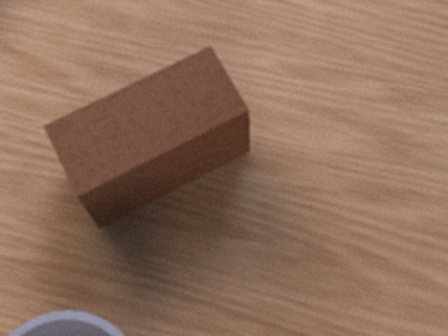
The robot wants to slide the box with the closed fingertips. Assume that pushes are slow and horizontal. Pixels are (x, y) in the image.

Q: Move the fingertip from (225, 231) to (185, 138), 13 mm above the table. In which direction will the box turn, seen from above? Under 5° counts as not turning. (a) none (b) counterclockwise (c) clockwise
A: b
